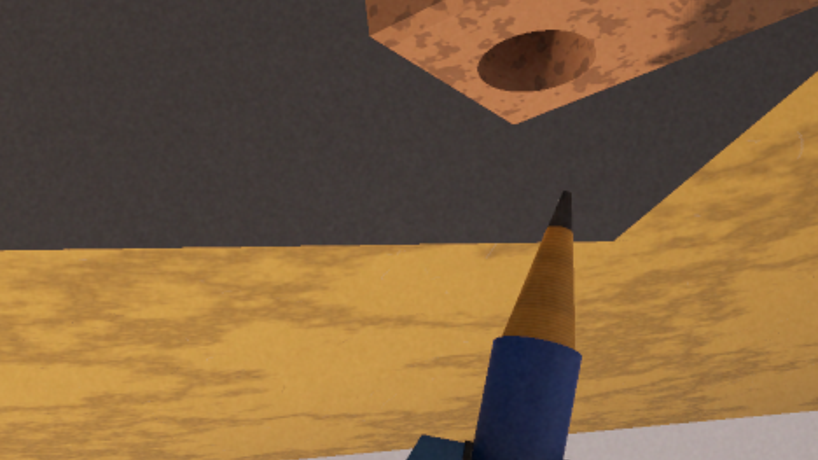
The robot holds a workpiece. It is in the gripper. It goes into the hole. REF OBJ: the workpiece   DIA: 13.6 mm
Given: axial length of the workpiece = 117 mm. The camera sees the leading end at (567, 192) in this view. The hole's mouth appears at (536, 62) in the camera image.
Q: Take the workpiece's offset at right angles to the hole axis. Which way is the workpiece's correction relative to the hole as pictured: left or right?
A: Left
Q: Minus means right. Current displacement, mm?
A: -1.8 mm
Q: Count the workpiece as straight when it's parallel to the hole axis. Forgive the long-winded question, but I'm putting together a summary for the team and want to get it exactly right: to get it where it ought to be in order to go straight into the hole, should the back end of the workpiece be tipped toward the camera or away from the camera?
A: Away
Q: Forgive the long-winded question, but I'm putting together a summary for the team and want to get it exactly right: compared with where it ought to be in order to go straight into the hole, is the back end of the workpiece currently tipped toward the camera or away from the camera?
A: Toward
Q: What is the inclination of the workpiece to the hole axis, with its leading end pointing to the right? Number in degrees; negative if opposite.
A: 18
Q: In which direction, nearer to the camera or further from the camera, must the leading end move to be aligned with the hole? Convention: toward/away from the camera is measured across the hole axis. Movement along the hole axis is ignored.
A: Nearer
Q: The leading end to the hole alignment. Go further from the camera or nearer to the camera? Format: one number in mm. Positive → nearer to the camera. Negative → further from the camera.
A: 6.2
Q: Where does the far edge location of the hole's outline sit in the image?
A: (540, 90)
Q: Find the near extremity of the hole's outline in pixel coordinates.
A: (532, 31)
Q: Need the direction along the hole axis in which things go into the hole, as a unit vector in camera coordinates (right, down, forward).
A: [-0.13, -0.98, 0.12]
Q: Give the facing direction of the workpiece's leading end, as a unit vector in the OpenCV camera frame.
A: [0.19, -0.97, 0.13]
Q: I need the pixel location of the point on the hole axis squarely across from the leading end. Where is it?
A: (553, 179)
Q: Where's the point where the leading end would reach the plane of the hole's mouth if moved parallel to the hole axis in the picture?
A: (551, 80)
